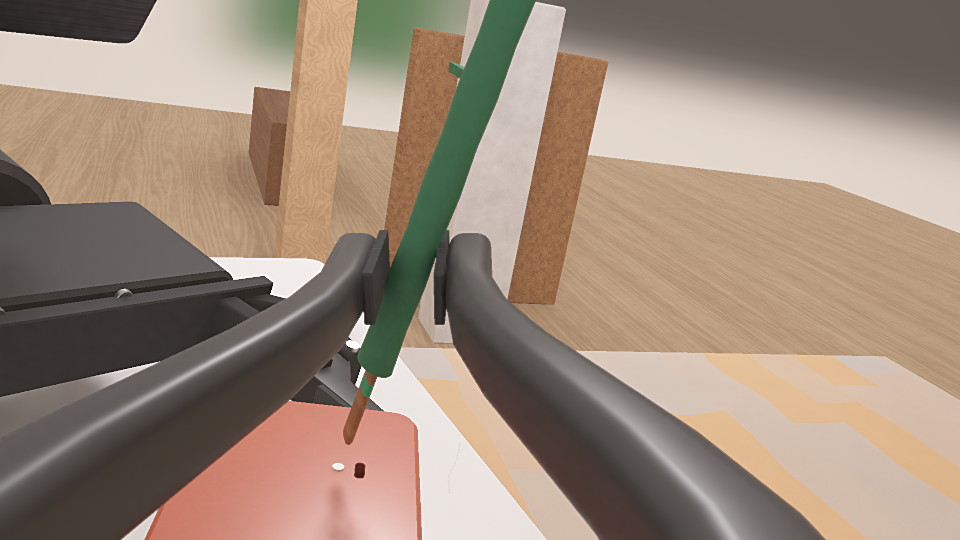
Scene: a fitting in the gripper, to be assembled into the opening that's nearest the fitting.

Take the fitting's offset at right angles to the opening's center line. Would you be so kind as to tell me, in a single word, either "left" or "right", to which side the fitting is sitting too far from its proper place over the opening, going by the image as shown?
left

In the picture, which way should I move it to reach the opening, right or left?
right

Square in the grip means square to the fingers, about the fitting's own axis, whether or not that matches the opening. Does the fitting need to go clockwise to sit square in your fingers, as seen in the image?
Yes

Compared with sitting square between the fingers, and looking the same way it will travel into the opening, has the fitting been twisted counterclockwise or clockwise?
counterclockwise

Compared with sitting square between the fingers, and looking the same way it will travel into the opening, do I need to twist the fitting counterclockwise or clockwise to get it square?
clockwise

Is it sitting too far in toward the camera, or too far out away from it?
Too far in toward the camera

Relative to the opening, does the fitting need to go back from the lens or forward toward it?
Back from the lens, 0.7 mm.

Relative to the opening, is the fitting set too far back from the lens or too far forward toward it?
Too far forward toward the lens, 0.7 mm.

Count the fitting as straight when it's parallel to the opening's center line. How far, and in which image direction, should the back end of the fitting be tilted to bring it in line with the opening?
11° to the left

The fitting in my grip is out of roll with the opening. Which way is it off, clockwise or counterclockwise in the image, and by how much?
Counterclockwise, by 13°.

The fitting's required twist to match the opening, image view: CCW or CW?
CW

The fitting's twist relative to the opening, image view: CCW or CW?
CCW
